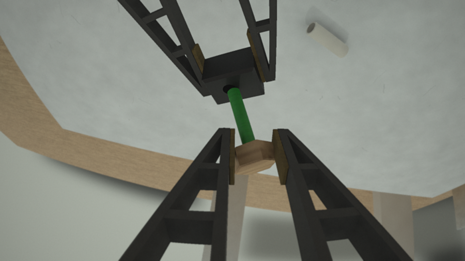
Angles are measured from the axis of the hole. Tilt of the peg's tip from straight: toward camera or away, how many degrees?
Toward, 6°
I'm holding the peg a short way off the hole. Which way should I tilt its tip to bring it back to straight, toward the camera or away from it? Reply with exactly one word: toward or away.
away
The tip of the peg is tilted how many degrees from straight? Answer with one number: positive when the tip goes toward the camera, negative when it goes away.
+6°
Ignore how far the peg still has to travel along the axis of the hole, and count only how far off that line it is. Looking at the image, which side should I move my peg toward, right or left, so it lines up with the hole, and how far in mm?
Left, 1.6 mm
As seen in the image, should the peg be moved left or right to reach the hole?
Left
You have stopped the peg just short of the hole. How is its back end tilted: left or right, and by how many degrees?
Right, 15°
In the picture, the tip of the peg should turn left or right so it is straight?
right
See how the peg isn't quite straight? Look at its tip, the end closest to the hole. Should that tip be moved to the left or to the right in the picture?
Right
